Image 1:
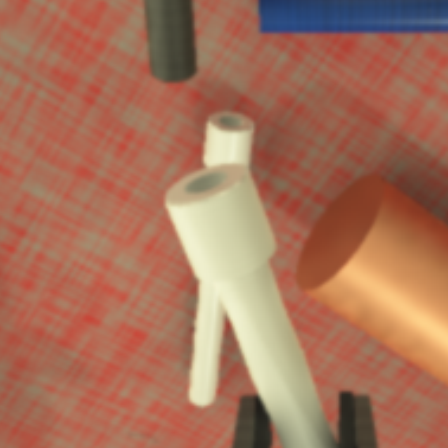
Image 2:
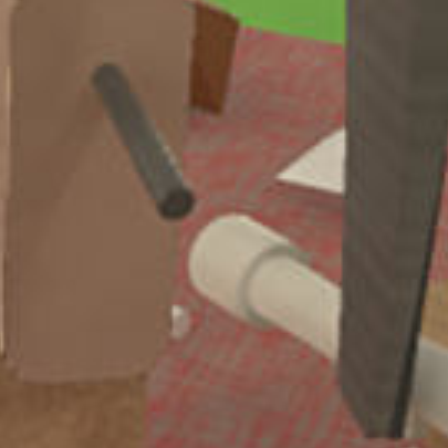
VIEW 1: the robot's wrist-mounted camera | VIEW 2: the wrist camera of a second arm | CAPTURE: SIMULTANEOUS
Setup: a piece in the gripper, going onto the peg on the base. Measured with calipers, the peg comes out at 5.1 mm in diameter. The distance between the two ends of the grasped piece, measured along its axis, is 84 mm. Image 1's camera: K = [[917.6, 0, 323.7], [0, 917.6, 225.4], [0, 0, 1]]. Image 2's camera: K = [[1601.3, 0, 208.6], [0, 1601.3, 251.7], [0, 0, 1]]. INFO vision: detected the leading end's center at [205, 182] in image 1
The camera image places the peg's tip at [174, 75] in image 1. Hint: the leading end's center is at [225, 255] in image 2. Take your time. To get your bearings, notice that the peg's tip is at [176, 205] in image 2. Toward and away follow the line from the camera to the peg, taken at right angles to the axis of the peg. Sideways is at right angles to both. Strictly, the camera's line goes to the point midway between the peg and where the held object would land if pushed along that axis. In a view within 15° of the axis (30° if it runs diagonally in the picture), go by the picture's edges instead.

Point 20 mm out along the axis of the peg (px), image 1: [186, 231]
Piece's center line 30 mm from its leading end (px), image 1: [285, 383]
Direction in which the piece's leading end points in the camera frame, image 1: [-0.29, -0.86, -0.42]
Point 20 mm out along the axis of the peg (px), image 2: [218, 280]
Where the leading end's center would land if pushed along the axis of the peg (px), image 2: [197, 206]
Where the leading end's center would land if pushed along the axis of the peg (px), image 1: [199, 74]
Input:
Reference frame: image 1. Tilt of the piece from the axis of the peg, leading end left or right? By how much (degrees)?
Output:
Left, 17°
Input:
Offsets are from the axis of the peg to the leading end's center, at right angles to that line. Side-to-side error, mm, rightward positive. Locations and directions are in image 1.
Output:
2.7 mm
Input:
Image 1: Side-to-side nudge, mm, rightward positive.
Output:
-2.7 mm
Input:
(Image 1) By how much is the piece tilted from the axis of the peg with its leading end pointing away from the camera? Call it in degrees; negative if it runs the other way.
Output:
8
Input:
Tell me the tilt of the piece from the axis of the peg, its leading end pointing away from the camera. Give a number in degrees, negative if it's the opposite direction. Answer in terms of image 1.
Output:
8
